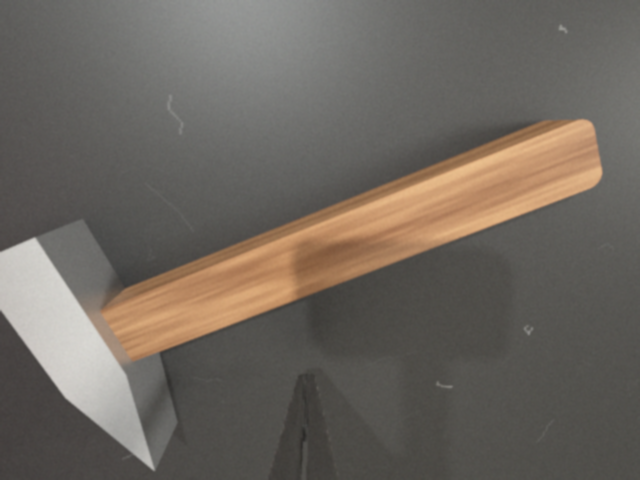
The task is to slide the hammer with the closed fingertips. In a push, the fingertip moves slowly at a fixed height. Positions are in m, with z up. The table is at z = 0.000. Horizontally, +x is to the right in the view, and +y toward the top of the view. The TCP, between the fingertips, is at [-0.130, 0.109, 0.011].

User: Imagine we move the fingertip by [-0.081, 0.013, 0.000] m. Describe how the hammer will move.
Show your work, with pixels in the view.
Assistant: The push goes from [306, 379] to [61, 347].
In the view, it goes mostly left.
The center of mass is at [116, 322].
The push's line passes below the center of mass.
Pushing left, below the center of mass, turns it clockwise.
Answer: It slides, and turns clockwise by about 30° (seen from above).

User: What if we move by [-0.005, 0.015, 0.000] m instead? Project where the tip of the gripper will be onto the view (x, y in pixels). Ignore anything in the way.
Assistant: [290, 341]
